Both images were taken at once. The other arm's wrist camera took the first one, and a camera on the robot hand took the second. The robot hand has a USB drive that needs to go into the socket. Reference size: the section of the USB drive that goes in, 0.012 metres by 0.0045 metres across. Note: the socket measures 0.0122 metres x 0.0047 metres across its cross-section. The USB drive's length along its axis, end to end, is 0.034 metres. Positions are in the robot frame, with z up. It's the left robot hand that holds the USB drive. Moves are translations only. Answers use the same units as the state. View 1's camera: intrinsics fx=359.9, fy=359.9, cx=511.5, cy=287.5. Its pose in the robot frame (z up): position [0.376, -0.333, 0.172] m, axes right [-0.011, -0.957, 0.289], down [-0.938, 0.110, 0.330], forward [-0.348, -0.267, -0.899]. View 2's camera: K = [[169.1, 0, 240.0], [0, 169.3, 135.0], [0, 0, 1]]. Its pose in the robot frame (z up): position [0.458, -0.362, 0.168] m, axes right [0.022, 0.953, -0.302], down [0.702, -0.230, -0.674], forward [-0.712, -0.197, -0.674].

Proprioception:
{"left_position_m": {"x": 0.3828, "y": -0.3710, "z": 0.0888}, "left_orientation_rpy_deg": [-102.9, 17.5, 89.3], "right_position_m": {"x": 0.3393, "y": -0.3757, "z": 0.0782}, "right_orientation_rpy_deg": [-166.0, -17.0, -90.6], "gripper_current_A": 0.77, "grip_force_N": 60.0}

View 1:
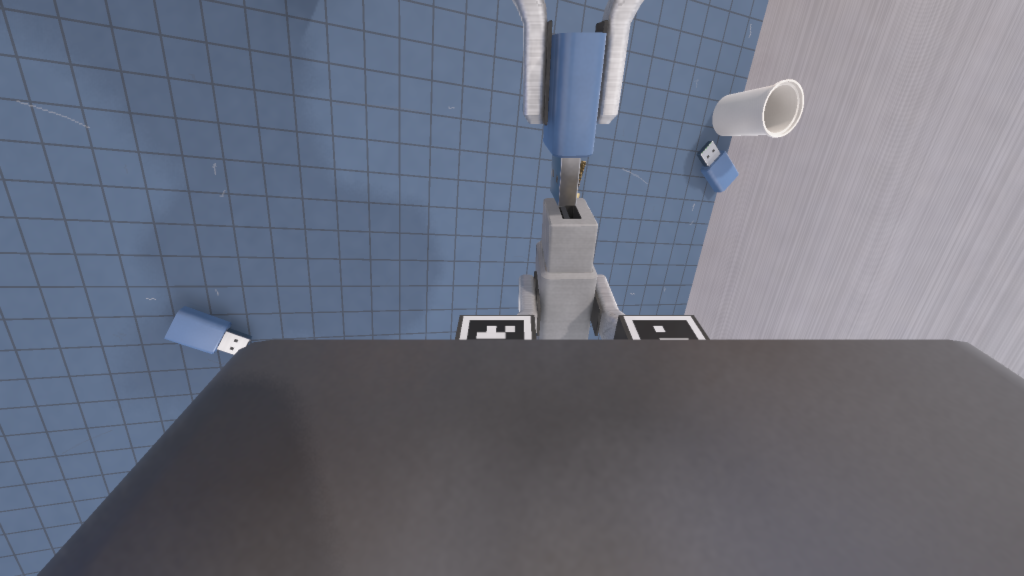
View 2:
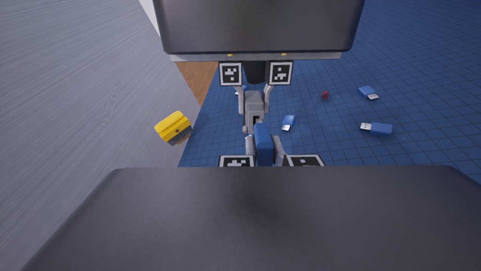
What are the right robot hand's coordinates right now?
{"x": 0.3393, "y": -0.3757, "z": 0.0782}

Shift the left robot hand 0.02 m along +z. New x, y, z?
{"x": 0.3828, "y": -0.3710, "z": 0.1088}

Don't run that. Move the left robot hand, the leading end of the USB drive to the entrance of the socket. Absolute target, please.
{"x": 0.3799, "y": -0.3726, "z": 0.0895}

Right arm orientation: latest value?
[-166.0, -17.0, -90.6]
